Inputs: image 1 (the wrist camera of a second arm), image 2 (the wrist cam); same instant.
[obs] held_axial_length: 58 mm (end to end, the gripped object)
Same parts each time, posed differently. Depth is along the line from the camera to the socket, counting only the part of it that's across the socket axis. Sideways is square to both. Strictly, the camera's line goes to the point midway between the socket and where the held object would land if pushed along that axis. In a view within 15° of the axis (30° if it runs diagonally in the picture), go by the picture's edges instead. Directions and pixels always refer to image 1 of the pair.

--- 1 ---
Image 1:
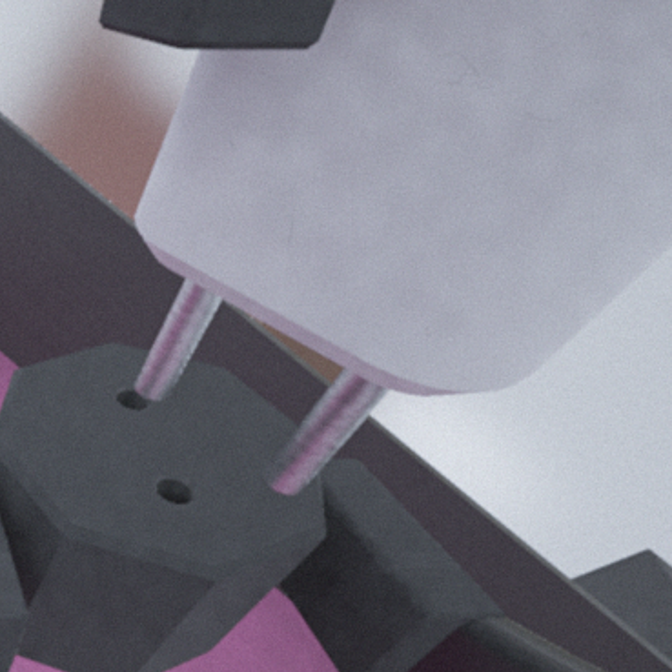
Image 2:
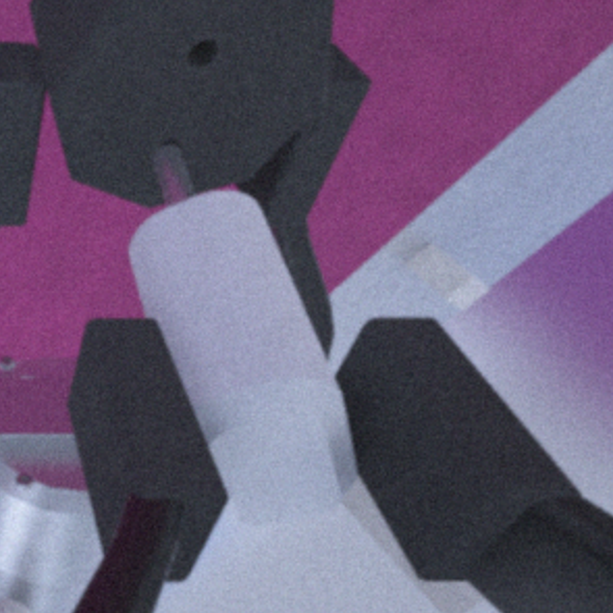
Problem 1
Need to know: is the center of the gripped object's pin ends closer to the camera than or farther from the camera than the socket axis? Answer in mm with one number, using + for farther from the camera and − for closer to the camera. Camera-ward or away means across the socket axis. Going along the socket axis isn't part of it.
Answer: -8.0
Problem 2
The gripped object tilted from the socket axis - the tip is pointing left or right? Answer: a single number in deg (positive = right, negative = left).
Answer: 0
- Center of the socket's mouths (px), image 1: [153, 441]

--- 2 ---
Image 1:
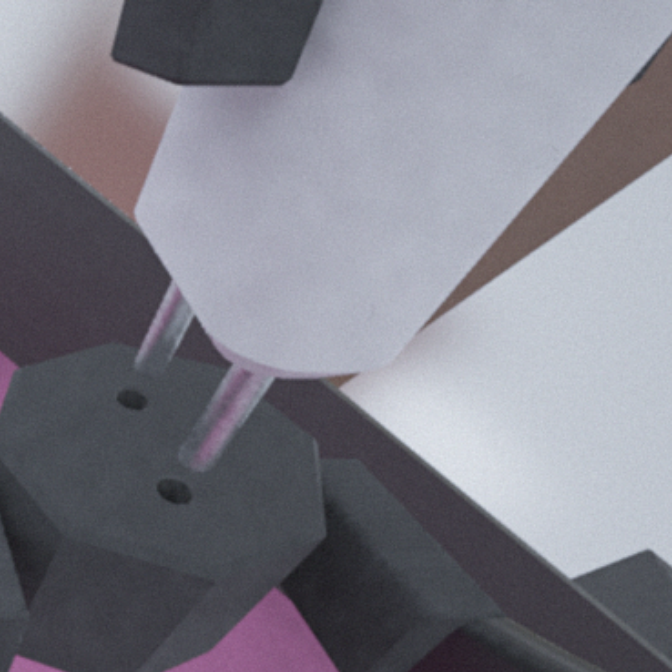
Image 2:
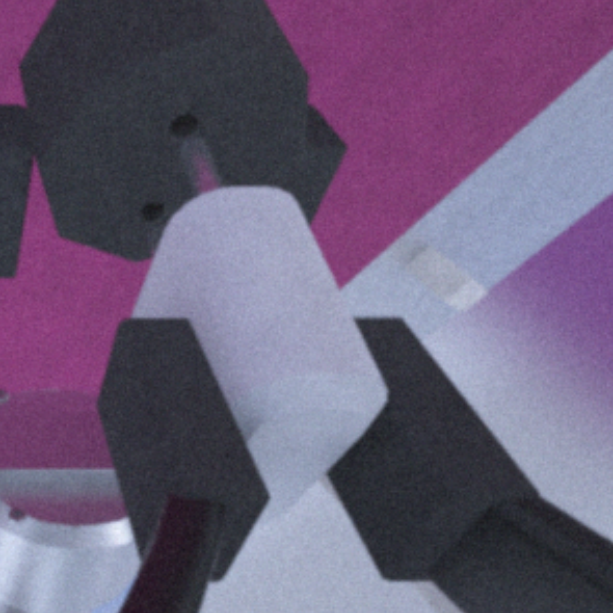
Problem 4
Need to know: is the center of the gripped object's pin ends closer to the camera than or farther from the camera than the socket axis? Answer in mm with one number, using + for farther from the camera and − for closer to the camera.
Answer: 0.0
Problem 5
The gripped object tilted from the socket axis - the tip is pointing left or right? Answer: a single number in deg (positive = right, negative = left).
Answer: 0
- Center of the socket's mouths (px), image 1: [153, 441]

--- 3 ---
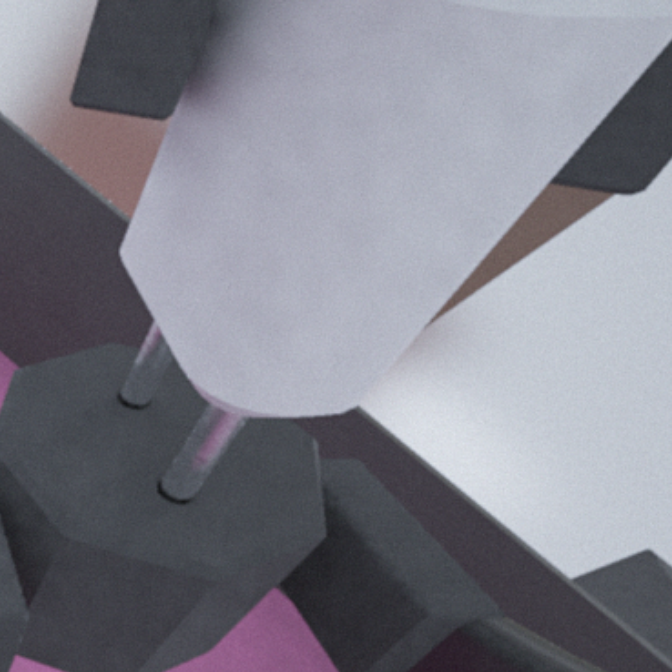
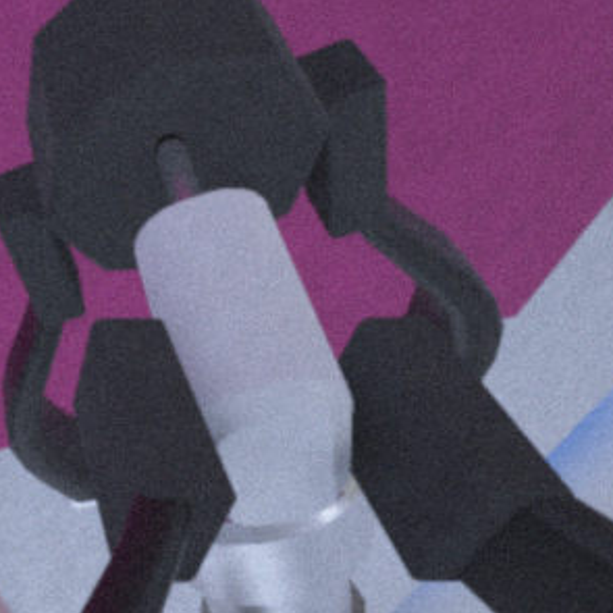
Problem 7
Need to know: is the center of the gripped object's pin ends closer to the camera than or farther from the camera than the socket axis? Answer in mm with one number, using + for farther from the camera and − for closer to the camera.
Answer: -0.1
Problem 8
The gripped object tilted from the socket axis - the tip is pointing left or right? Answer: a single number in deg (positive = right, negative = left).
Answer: 0
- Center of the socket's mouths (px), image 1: [153, 441]
